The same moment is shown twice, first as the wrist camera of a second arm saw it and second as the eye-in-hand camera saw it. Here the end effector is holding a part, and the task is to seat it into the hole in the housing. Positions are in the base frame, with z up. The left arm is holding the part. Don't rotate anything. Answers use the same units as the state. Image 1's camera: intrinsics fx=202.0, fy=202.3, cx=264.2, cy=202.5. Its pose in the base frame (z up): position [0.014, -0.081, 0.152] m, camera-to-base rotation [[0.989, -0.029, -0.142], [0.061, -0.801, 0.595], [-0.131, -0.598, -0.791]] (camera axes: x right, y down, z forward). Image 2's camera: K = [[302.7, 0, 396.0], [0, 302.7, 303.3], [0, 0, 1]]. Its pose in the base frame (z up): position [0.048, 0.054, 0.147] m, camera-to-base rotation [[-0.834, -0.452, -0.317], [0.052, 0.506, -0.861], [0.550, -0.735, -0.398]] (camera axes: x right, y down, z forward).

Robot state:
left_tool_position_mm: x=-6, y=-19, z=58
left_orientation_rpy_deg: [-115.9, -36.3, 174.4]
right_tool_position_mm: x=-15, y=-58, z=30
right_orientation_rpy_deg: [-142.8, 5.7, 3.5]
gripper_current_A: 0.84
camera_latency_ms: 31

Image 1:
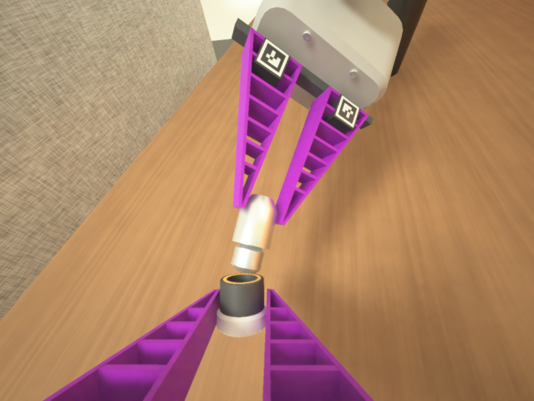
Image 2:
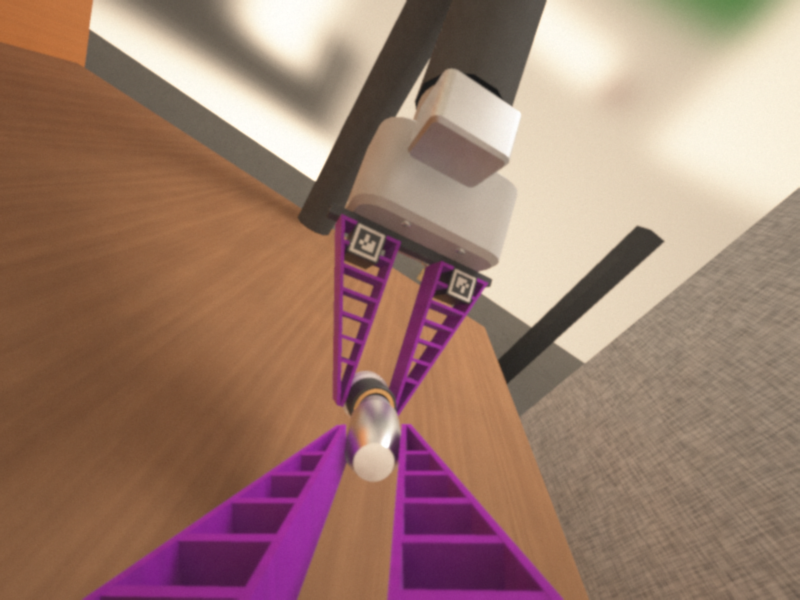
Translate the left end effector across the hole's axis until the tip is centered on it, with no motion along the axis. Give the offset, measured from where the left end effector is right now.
x=-2, y=1, z=-1

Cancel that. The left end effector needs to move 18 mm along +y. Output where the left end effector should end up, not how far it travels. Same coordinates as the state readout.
x=-6, y=-1, z=58

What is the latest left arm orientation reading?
[-115.9, -36.3, 174.4]
